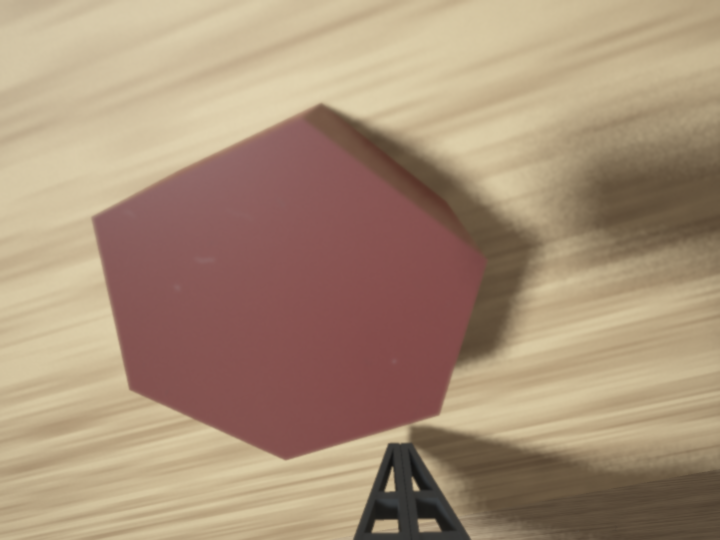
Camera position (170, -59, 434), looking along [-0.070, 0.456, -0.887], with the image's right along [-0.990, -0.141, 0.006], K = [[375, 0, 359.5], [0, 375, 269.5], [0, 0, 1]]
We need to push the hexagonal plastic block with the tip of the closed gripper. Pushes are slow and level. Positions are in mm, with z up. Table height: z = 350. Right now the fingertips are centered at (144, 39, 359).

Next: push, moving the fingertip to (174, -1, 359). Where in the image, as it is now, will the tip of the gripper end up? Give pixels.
(311, 334)

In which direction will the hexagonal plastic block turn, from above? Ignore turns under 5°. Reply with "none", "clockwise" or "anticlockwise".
clockwise

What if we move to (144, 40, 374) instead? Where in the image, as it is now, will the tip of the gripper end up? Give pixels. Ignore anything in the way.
(404, 505)

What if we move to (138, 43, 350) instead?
(410, 437)
